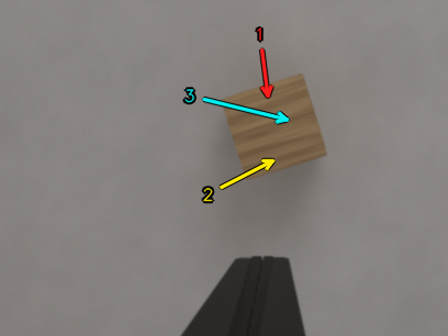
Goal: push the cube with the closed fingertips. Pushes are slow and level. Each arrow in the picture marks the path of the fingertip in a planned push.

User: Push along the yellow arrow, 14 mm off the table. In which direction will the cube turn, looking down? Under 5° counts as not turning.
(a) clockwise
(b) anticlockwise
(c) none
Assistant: b
